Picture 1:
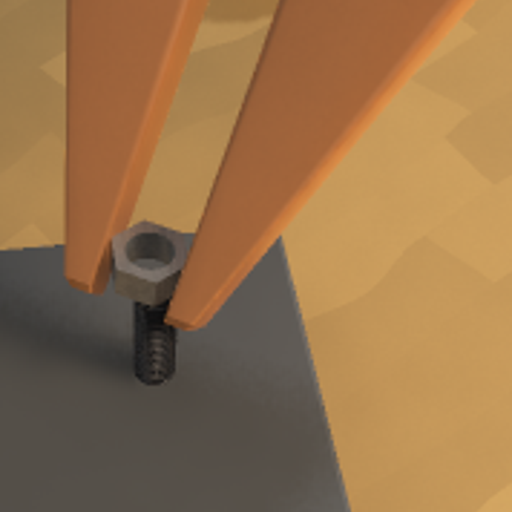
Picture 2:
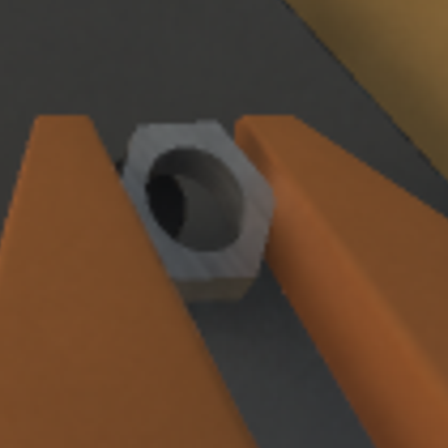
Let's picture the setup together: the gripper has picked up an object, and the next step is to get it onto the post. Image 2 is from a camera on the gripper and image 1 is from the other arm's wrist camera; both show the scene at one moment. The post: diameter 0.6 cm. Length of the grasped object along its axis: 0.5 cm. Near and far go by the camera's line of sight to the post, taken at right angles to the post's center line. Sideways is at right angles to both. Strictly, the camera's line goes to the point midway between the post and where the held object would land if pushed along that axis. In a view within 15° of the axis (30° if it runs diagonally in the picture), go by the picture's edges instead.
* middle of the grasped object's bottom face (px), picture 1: (148, 276)
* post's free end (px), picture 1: (156, 293)
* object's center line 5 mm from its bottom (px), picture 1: (150, 251)
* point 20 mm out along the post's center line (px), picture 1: (158, 185)
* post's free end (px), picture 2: (145, 198)
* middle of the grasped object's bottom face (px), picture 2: (180, 224)
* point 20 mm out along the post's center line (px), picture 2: (215, 74)
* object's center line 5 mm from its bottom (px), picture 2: (195, 199)
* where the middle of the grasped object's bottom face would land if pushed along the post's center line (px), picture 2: (179, 226)
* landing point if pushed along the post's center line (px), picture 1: (148, 278)

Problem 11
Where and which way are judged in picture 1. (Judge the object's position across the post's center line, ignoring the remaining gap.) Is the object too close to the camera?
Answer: No.

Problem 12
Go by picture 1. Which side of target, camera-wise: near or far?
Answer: Far.
